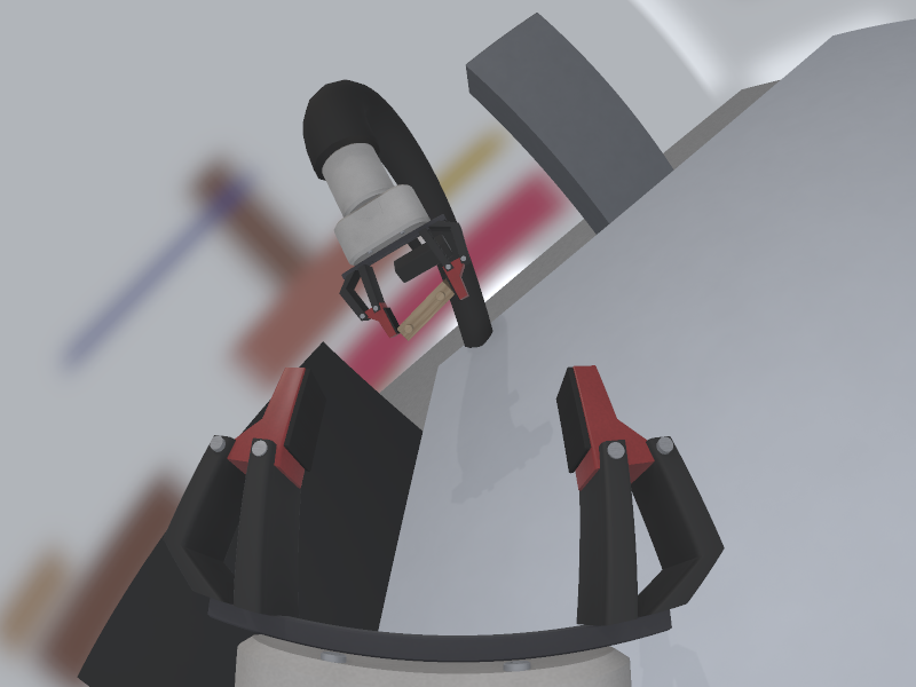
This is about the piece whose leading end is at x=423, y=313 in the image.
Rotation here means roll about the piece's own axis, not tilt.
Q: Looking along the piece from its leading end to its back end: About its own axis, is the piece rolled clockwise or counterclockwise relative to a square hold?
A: Counterclockwise
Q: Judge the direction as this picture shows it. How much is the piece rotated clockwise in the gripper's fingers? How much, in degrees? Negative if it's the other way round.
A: -17
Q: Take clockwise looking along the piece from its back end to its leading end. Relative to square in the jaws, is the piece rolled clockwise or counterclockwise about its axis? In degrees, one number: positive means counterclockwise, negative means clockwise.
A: -17
